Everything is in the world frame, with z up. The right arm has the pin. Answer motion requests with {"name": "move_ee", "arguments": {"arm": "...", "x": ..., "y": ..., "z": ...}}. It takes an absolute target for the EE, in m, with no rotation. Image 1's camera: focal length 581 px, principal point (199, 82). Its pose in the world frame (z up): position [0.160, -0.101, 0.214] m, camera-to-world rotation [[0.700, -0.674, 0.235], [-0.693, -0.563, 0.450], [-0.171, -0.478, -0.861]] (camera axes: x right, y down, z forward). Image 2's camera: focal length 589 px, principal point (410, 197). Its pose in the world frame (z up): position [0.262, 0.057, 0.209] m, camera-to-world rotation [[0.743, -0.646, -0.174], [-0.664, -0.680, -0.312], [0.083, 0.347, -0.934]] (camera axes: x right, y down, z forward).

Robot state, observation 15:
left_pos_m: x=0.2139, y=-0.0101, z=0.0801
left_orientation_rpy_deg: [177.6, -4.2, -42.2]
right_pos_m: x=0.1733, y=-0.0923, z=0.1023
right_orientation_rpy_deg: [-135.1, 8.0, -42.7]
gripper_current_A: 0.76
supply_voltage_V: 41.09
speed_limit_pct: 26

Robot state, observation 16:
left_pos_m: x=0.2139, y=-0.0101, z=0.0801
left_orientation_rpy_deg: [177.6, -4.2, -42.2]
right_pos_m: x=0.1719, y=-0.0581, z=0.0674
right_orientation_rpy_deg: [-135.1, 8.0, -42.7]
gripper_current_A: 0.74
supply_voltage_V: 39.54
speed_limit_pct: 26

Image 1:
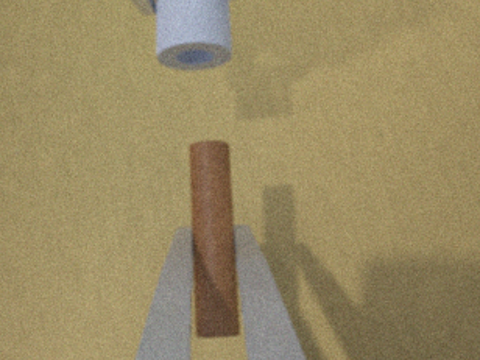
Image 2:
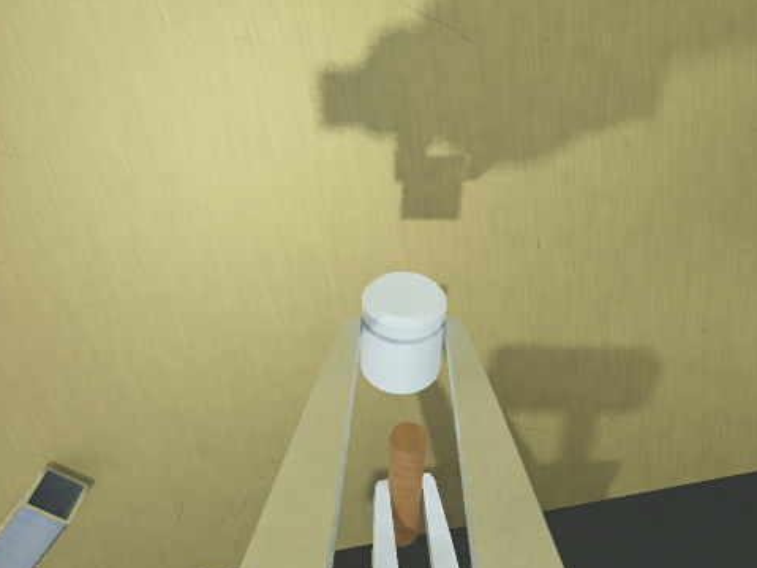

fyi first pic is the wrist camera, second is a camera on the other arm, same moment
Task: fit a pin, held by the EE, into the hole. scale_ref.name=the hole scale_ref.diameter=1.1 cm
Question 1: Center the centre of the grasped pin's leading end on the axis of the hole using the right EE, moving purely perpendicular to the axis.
{"name": "move_ee", "arguments": {"arm": "right", "x": 0.1698, "y": -0.0554, "z": 0.0644}}

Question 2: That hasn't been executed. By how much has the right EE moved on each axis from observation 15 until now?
x=-0.0014, y=0.0342, z=-0.0349

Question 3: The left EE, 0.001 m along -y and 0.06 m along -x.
{"name": "move_ee", "arguments": {"arm": "left", "x": 0.1539, "y": -0.0111, "z": 0.0801}}
